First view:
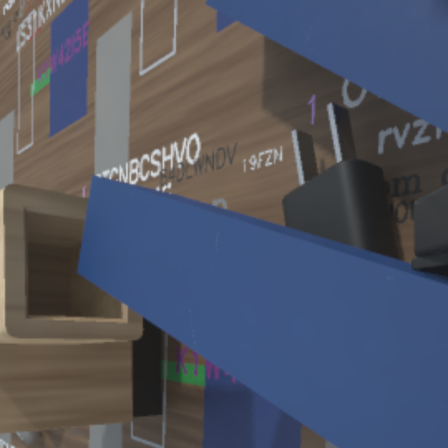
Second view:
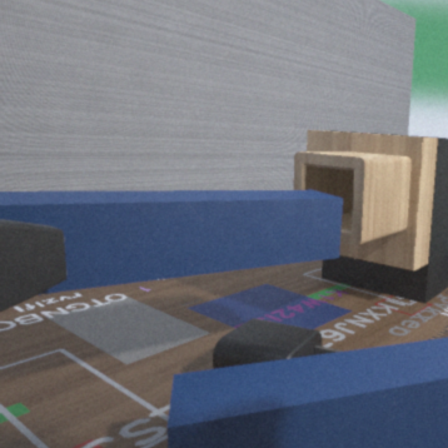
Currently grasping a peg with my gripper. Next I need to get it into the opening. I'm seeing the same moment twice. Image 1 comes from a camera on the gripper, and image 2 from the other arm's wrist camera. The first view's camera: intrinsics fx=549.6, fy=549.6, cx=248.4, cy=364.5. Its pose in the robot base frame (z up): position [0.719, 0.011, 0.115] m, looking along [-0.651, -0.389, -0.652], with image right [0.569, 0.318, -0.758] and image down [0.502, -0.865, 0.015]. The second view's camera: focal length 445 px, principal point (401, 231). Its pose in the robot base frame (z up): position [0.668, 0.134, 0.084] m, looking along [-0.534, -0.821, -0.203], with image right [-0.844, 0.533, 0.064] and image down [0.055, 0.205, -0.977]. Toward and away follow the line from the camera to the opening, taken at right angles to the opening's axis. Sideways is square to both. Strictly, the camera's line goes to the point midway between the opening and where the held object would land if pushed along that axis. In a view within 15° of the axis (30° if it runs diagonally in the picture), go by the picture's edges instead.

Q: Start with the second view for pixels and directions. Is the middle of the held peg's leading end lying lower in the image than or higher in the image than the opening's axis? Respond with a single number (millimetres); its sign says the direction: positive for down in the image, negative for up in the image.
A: 9.6
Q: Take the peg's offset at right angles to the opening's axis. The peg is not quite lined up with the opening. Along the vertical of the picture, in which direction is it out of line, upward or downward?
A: Downward
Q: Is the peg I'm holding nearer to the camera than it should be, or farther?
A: It's nearer than it should be.
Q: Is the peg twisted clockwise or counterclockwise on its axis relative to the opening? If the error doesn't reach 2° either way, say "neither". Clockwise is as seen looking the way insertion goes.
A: neither
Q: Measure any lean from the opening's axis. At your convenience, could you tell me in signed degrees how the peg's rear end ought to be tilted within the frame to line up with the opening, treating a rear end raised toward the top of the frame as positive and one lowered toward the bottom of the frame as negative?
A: -7°
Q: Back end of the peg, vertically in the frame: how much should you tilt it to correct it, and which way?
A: 7°, down
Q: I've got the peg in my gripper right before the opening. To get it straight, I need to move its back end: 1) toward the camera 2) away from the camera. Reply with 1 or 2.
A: 1
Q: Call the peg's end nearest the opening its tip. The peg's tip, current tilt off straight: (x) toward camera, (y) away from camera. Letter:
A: x
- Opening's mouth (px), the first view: (79, 267)
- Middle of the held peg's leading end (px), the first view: (128, 232)
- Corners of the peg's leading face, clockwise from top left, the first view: (92, 174), (177, 194), (160, 282), (77, 272)
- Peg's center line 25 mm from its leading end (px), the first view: (181, 256)
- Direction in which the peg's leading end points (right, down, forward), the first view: [-0.59, -0.37, 0.71]
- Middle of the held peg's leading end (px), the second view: (325, 222)
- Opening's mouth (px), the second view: (326, 197)
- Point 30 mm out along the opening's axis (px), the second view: (274, 205)
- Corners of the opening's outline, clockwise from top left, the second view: (304, 165), (352, 170), (350, 230), (303, 222)
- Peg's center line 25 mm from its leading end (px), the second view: (262, 226)
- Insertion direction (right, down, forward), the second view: [0.46, -0.15, 0.87]
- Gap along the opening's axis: 11.0 mm
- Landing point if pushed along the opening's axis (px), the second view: (341, 218)
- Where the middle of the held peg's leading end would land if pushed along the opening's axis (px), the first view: (107, 240)
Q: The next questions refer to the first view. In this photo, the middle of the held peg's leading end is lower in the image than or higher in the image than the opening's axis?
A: Higher
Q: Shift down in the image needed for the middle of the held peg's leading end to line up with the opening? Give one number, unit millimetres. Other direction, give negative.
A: 3.9
